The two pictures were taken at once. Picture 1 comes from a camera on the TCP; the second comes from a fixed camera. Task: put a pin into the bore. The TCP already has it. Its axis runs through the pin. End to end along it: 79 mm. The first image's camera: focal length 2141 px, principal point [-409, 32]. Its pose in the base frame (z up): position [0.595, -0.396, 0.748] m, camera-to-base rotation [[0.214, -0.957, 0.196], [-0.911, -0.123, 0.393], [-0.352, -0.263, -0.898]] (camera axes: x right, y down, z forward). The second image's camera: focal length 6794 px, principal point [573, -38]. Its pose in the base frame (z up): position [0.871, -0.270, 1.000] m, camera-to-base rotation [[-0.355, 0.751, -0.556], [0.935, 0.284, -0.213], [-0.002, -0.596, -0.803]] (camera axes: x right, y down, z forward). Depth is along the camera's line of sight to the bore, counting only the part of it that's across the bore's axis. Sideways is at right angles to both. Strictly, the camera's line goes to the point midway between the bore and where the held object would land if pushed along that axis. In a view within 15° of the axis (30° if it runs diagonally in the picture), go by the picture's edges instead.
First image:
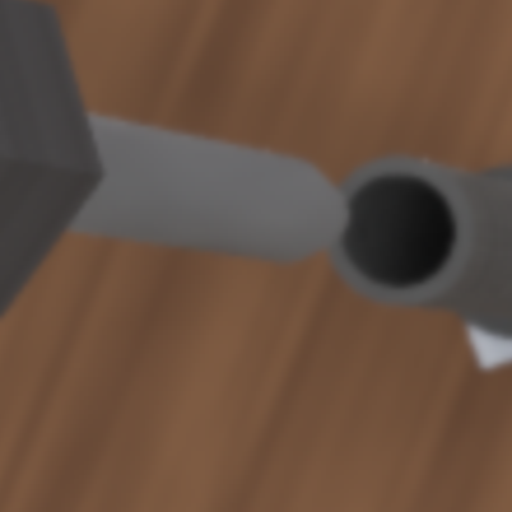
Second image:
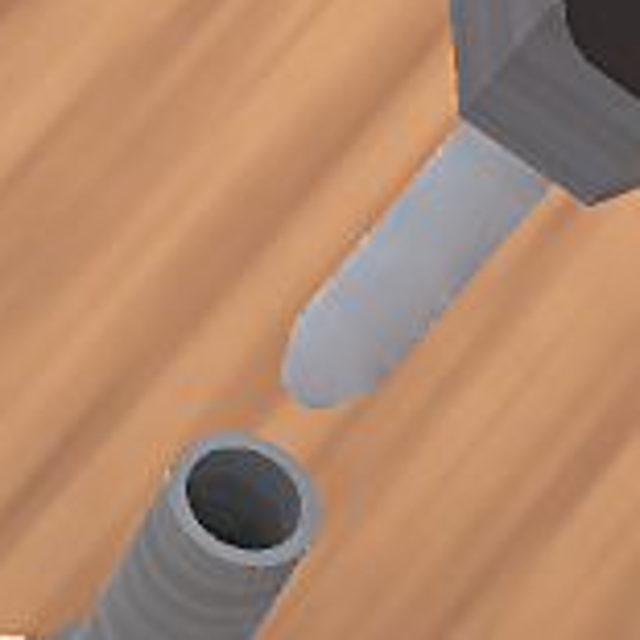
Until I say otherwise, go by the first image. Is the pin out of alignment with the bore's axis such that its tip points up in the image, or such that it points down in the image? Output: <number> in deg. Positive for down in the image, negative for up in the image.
0.1
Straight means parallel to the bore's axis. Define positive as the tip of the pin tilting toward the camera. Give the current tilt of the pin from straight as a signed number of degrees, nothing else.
6.6
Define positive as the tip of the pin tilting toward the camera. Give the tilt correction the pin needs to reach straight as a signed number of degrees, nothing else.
-6.6
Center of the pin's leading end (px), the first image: [316, 215]
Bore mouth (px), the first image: [397, 230]
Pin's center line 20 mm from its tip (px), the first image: [168, 188]
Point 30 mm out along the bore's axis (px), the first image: [239, 202]
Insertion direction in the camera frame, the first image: [0.65, 0.13, 0.75]
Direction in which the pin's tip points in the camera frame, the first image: [0.73, 0.15, 0.67]
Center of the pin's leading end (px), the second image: [313, 379]
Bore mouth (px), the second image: [243, 498]
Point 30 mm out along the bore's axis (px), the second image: [373, 276]
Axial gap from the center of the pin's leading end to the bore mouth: 16 mm
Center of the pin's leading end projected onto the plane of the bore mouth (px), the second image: [243, 499]
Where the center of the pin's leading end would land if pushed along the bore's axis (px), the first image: [397, 229]
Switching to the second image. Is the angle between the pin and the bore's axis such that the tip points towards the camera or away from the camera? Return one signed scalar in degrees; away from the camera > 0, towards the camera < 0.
0.2
